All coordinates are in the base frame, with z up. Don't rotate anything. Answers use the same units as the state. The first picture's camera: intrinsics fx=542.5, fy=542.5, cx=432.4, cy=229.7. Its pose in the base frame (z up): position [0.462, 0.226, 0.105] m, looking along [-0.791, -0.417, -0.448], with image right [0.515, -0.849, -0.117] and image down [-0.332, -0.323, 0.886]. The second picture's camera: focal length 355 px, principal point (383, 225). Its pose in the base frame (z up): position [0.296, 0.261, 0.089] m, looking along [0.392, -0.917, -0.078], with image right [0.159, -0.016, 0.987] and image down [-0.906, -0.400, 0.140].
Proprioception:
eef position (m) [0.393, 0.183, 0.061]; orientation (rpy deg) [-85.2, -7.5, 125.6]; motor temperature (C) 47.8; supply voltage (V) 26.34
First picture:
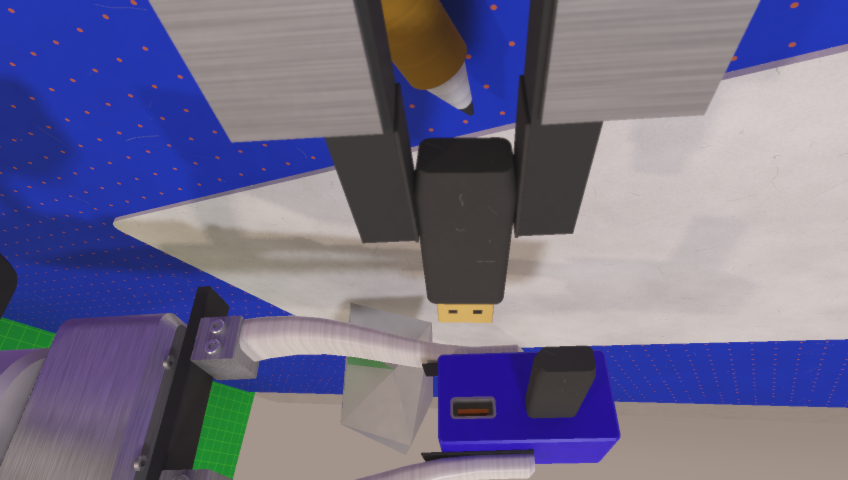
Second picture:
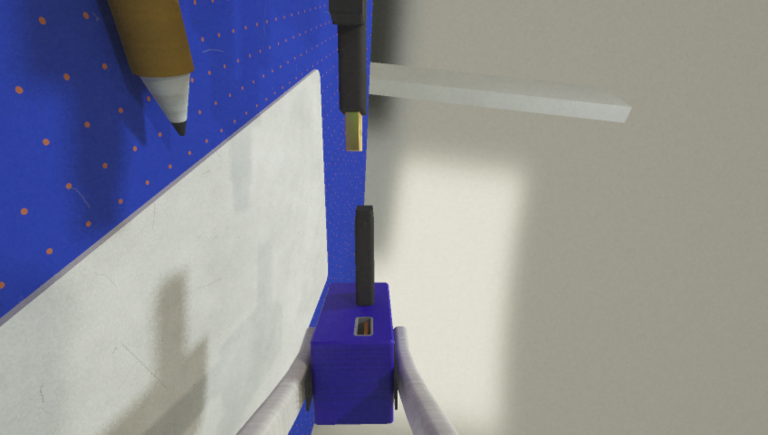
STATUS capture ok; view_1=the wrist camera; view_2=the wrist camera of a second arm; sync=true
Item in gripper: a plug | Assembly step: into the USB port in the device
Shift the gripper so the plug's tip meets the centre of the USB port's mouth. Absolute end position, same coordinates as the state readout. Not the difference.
[0.343, 0.145, 0.071]
